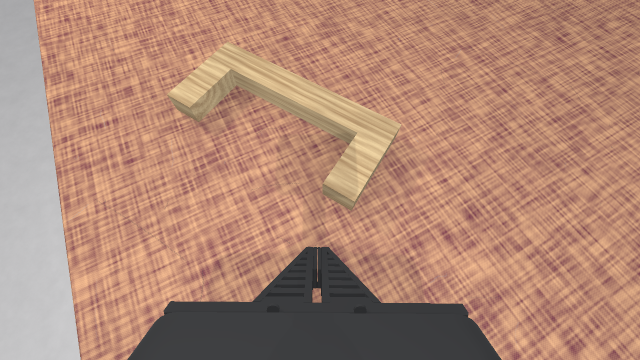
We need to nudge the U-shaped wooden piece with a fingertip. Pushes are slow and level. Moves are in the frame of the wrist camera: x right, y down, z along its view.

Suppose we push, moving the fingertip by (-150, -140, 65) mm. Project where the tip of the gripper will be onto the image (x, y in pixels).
(138, 66)

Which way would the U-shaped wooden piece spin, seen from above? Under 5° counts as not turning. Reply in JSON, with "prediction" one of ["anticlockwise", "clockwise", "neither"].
{"prediction": "neither"}
